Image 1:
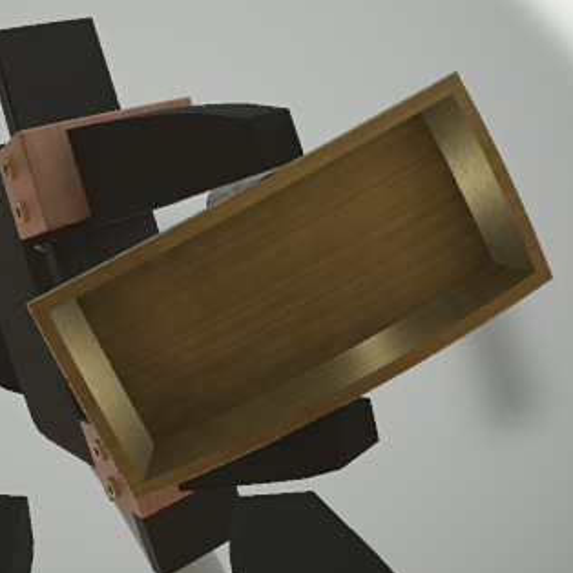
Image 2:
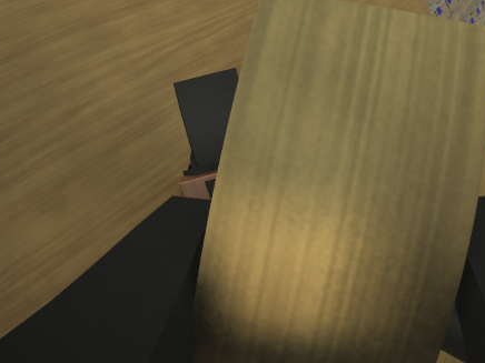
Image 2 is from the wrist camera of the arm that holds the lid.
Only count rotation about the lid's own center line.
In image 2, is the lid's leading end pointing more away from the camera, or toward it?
Away
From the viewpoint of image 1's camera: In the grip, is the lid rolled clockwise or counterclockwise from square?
Counterclockwise
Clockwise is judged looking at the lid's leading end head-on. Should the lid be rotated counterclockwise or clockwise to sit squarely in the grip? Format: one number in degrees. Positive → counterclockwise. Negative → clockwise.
-11.1
